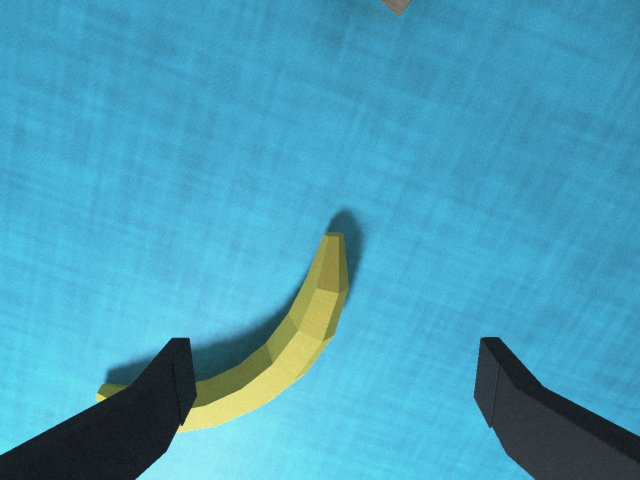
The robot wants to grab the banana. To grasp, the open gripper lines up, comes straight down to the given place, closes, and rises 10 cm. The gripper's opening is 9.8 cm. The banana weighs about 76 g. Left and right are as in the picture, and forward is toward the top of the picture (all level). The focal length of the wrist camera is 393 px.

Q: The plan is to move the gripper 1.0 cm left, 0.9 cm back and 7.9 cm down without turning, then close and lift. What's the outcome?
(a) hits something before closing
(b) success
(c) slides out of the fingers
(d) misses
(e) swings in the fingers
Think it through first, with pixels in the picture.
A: Open fingertips: (225, 294) and (404, 293)
Their height above the table: 0.4 cm
Way in: clear.
The fingers overlap it by 2.0 cm from their tips.
Width at the pads: 3.4 cm
Once gripped, the pads press on it about 5° from head-on.
Weight: about 76 g
Center of mass: (243, 368), 6.1 cm horizontally from the middle of where it's gripped
The pads can hold that.
Answer: b

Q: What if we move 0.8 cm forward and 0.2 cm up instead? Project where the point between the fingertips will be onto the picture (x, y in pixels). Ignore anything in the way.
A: (333, 352)

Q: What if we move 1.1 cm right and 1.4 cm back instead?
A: (364, 402)

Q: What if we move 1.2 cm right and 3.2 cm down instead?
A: (361, 322)

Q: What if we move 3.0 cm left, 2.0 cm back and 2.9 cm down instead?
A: (263, 364)

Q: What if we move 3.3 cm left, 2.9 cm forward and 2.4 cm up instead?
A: (211, 327)

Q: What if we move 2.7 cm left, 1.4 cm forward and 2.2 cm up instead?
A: (239, 370)

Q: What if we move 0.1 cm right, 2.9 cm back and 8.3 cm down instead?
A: (334, 323)

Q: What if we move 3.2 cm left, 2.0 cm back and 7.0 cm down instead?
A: (271, 319)
